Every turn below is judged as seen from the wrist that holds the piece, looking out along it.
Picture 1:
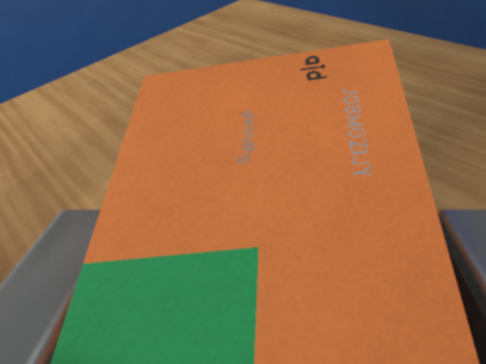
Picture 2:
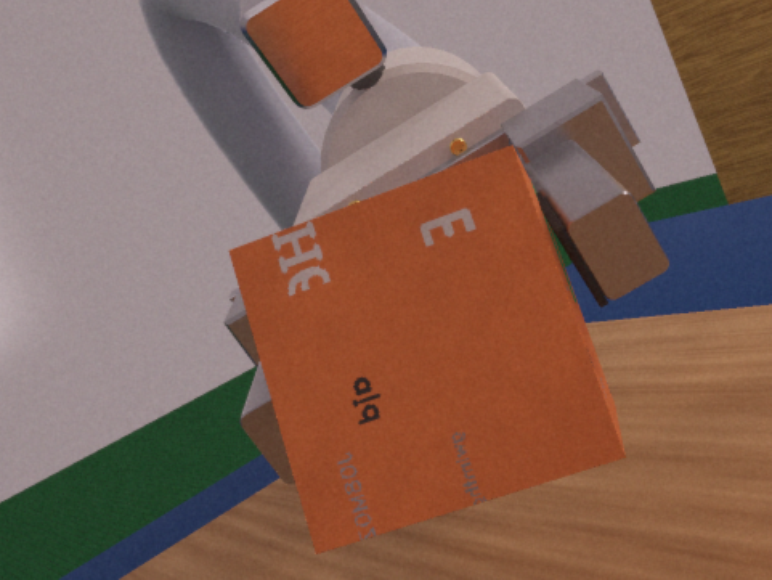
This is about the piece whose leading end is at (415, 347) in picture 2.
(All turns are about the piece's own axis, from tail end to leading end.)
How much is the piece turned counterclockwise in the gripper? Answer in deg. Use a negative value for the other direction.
11

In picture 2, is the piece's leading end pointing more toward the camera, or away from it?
Toward

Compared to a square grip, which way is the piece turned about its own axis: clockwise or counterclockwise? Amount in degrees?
11 degrees counterclockwise
